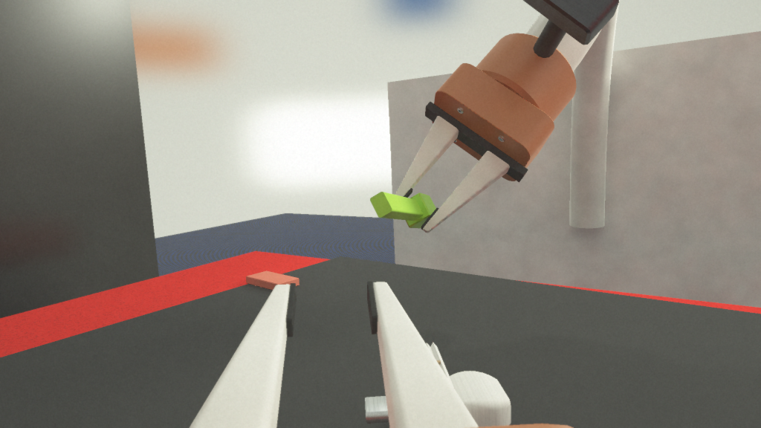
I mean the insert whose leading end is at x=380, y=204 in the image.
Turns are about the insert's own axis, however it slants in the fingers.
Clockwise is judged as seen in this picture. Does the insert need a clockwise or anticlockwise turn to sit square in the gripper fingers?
Anticlockwise
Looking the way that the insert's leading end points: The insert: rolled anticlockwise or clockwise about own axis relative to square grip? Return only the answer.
Anticlockwise
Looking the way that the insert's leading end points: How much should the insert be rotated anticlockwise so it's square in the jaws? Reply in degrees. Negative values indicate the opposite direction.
-24.3
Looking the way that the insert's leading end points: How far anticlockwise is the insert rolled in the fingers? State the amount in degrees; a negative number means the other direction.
+24.3
